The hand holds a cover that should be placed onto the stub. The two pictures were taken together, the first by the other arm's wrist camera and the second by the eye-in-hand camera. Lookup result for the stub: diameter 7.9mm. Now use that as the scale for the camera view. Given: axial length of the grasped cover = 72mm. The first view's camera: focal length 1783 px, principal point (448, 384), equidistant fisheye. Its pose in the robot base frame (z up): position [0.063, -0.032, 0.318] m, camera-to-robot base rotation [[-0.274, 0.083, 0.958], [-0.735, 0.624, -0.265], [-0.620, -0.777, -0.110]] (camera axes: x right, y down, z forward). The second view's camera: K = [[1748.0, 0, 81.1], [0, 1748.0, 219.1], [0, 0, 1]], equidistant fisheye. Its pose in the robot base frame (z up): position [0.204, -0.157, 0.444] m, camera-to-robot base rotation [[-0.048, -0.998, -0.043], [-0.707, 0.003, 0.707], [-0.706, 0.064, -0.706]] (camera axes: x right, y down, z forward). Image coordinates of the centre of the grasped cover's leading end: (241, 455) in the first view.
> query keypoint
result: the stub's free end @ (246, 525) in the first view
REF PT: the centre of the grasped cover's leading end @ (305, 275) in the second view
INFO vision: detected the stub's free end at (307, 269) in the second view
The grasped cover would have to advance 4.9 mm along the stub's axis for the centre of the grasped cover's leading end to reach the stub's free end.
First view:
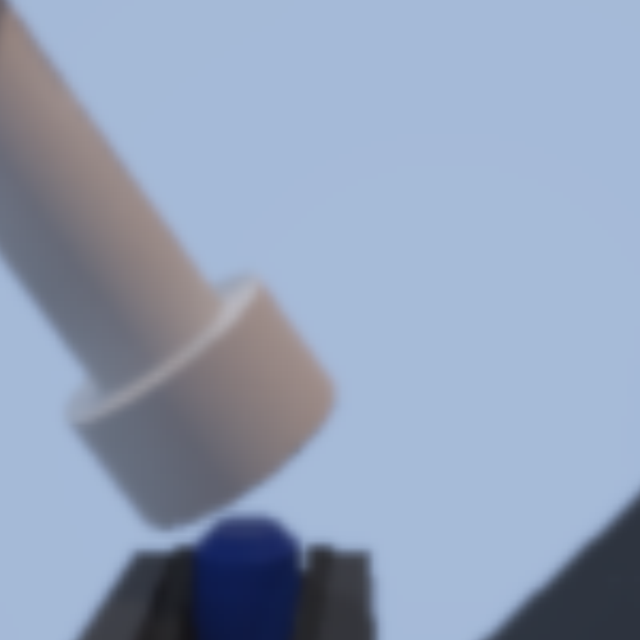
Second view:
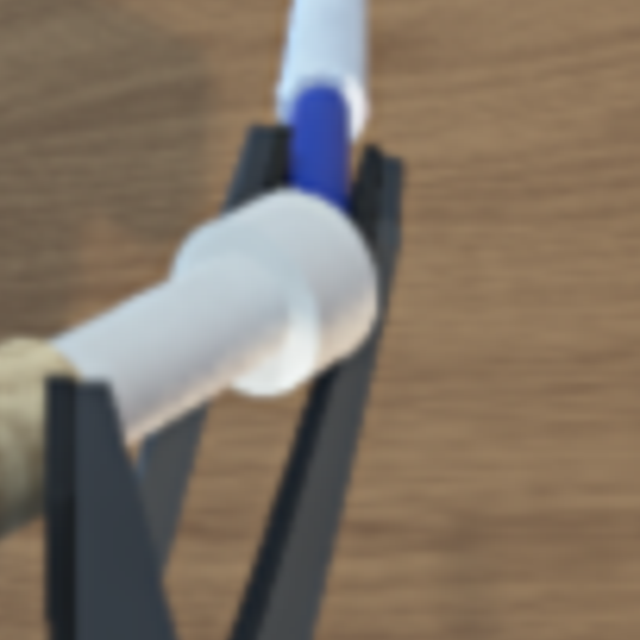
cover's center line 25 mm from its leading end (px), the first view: (37, 176)
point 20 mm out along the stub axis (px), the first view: (237, 254)
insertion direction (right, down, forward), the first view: [0.00, 0.96, 0.26]
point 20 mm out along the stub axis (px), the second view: (298, 359)
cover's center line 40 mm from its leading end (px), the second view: (21, 429)
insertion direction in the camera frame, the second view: [0.16, -0.38, 0.91]
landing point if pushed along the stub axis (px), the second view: (307, 255)
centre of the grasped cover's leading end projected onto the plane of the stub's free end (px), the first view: (243, 518)
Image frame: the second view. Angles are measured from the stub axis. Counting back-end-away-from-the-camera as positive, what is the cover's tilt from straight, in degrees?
2 degrees
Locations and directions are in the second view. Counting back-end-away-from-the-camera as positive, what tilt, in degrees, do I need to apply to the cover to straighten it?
-2 degrees
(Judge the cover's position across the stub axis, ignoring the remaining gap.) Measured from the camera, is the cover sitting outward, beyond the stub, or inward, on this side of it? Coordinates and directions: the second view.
Inward
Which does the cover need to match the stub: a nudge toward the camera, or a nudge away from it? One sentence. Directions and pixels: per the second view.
It needs a nudge away from the camera.
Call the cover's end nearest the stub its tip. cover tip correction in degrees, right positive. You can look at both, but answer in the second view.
-33
